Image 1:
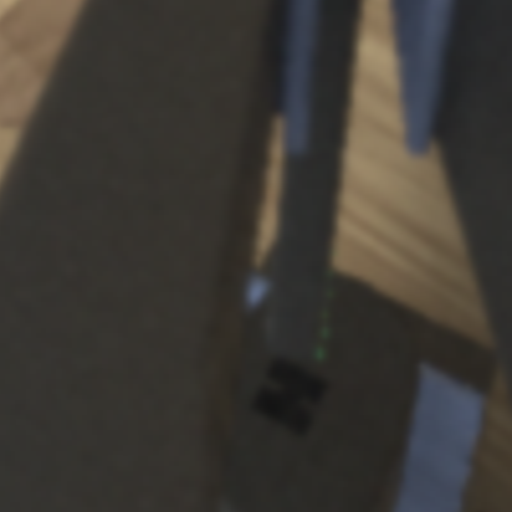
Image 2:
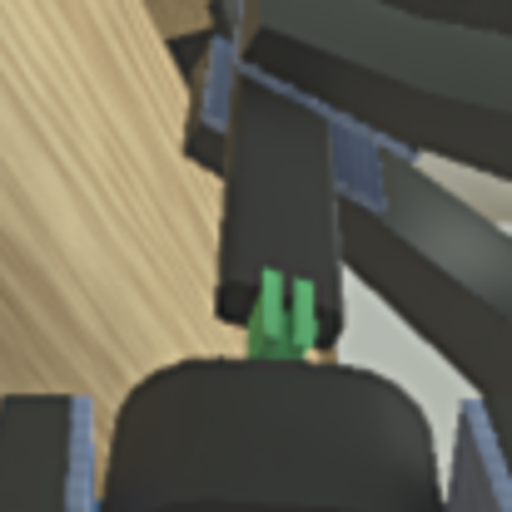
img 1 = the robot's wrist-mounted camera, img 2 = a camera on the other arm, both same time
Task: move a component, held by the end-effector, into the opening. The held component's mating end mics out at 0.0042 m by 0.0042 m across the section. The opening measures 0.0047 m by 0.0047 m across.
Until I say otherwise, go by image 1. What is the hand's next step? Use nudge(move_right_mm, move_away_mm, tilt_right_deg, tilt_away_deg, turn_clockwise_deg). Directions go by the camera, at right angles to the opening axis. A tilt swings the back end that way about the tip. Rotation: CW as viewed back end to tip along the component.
nudge(-0.1, -0.2, 0, 0, 16)

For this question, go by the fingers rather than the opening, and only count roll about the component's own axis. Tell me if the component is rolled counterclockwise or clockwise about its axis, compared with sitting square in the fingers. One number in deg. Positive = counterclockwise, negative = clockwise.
-11
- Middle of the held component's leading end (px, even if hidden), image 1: (297, 332)
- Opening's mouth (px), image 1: (290, 394)
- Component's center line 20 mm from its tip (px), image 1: (313, 172)
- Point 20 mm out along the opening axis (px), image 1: (304, 247)
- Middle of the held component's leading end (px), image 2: (279, 357)
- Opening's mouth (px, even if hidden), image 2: (282, 425)
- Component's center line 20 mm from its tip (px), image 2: (279, 231)
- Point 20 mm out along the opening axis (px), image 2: (282, 280)
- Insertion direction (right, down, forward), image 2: [-0.09, 0.49, -0.87]
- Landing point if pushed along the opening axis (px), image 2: (279, 424)
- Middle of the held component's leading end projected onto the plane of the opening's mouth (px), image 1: (291, 392)
